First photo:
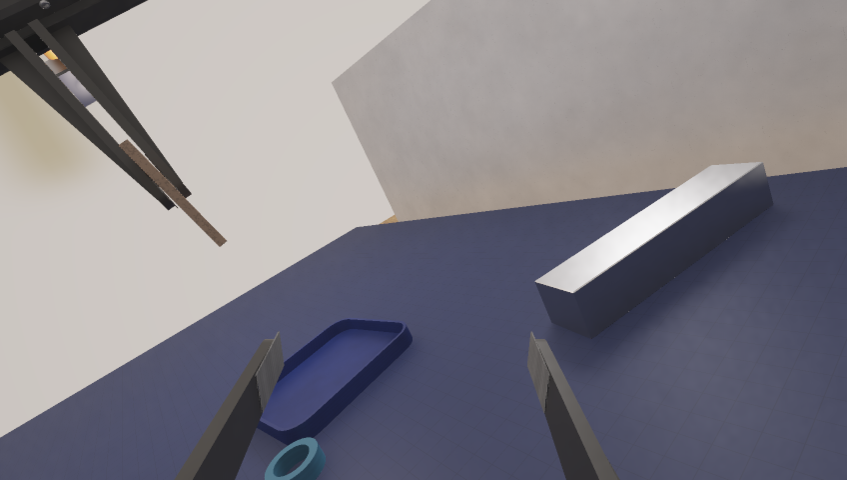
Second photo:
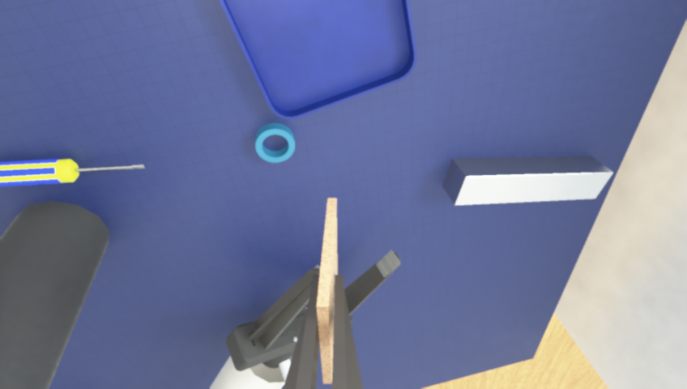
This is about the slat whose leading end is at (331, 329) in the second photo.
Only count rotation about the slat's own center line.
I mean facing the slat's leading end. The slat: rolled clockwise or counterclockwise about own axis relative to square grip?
Counterclockwise
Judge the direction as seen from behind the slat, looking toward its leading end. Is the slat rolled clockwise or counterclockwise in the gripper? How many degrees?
3° clockwise
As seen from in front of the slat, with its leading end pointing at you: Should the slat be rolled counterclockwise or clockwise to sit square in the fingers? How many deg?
3° clockwise
